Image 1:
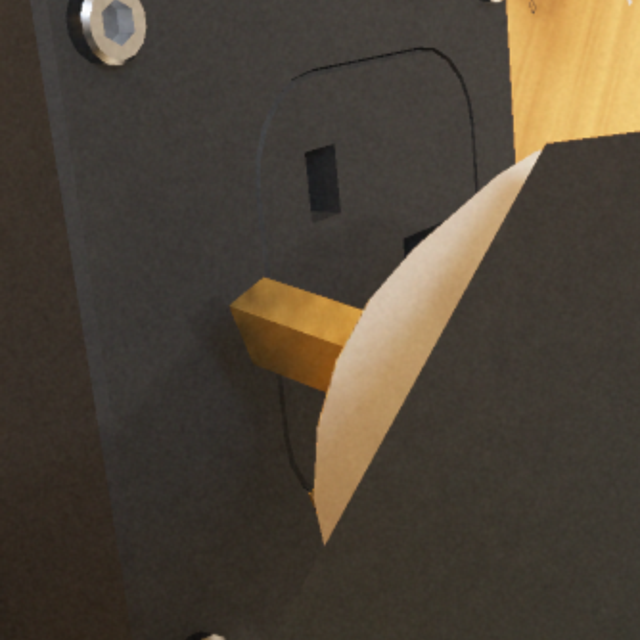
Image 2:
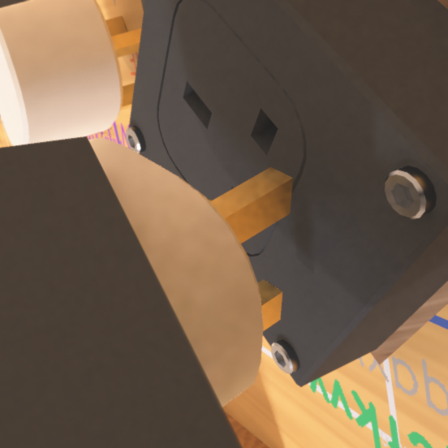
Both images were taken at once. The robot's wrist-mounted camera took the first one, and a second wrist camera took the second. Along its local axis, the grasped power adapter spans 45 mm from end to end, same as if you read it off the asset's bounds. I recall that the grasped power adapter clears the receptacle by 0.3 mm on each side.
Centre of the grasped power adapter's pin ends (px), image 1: (365, 350)
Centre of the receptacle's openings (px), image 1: (388, 267)
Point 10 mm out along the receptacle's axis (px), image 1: (469, 275)
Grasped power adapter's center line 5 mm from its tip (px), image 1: (405, 364)
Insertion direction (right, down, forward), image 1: [-0.91, -0.09, 0.41]
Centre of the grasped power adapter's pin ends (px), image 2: (232, 220)
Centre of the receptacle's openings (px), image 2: (218, 133)
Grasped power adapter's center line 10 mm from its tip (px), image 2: (186, 247)
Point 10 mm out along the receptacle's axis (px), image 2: (170, 153)
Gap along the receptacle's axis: 9.2 mm
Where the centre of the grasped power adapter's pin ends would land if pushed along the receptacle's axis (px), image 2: (279, 199)
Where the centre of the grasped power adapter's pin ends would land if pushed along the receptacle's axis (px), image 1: (284, 340)

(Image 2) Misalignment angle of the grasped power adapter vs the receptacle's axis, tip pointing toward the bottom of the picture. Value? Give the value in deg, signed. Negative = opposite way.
-5

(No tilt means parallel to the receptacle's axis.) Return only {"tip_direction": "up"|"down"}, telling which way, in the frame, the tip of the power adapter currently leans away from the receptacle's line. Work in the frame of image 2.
{"tip_direction": "up"}

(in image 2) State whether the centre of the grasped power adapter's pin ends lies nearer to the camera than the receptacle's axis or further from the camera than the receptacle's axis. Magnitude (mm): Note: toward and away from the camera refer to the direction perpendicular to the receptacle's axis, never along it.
10.3 mm nearer

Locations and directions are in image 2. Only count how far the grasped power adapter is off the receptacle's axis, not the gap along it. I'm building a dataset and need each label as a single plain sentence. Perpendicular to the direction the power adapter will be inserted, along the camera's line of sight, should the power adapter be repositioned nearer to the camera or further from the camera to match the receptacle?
It should be repositioned further from the camera.

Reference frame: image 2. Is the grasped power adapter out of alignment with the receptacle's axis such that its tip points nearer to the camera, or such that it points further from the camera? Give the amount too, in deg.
10° further

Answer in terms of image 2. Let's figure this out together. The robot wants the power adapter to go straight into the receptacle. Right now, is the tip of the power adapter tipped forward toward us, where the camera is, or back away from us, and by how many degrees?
Back away from us, 10 degrees.

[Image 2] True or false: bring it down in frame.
False

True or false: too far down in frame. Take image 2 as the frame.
True

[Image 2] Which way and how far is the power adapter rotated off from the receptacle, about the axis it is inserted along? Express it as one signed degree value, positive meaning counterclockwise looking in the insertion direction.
+22°

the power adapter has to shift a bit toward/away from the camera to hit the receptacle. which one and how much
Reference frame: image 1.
away, 15.8 mm

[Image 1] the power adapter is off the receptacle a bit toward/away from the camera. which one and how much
toward, 15.8 mm
